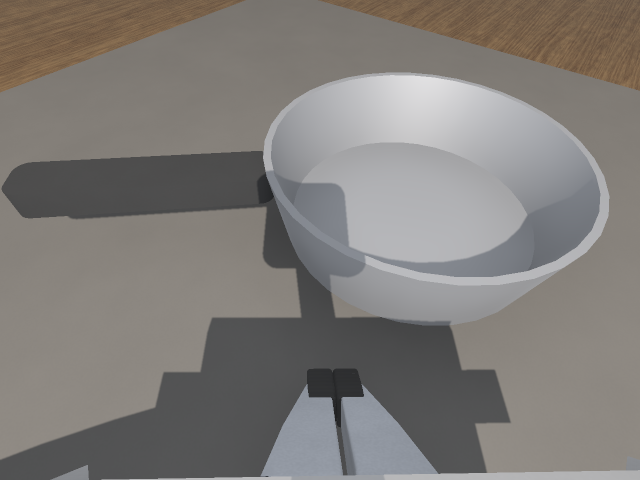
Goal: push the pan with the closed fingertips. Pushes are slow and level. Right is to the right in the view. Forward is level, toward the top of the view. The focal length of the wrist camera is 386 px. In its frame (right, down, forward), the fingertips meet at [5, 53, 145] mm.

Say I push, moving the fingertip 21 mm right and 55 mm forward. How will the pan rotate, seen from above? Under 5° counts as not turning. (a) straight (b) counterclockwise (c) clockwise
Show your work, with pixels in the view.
The push goes from [332, 381] to [374, 265].
In the view, it goes mostly up.
The center of mass is at [401, 196]. Projected to the push's height, it's at [399, 205].
The push's line passes through the center of mass.
Pushing up, through the center of mass, slides it with almost no turn.
Answer: a

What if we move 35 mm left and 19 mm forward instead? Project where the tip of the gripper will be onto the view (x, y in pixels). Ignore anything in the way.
[244, 334]

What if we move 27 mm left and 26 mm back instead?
[253, 459]

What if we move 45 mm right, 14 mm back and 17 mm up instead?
[475, 405]
